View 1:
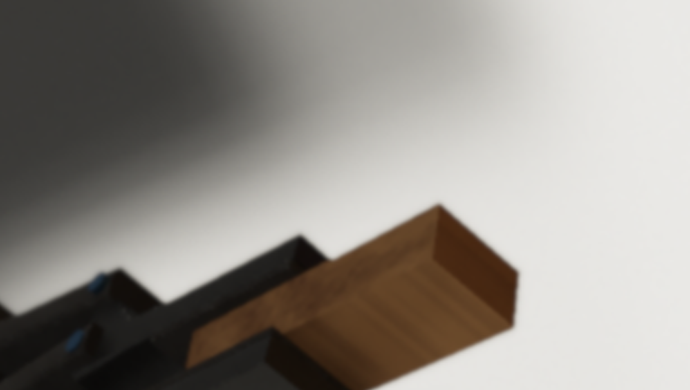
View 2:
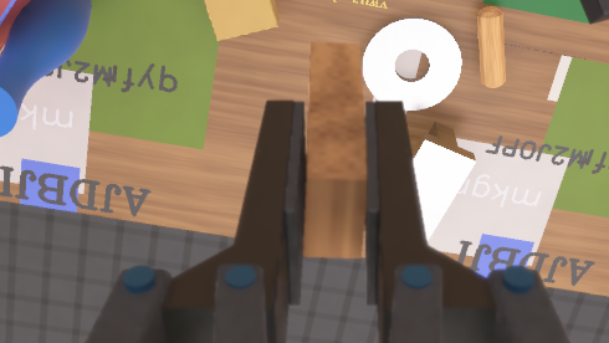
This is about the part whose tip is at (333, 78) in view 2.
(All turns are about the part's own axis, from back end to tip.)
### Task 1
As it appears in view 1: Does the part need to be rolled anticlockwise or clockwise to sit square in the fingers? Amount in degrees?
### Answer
clockwise, 4 degrees
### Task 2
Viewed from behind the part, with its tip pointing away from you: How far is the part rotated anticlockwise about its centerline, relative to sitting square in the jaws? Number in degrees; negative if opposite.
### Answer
-4
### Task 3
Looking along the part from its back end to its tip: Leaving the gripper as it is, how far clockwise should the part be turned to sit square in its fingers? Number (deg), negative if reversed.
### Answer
-4
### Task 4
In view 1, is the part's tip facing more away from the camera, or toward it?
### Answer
toward
